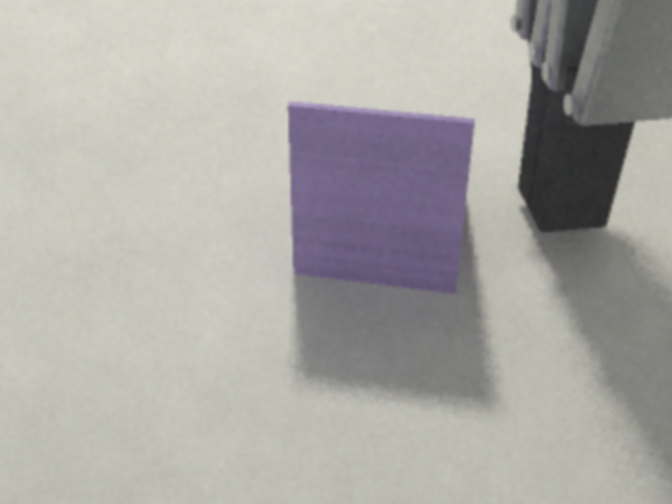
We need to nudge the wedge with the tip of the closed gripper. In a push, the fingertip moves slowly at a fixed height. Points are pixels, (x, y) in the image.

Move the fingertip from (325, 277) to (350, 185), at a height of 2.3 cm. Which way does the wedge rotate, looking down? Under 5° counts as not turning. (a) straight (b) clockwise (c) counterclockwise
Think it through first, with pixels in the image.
In the image, it goes mostly up.
The center of mass is at (383, 194). Projected to the push's height, it's at (383, 175).
The push's line passes left of the center of mass.
Pushing up, left of the center of mass, turns it clockwise.
Answer: b
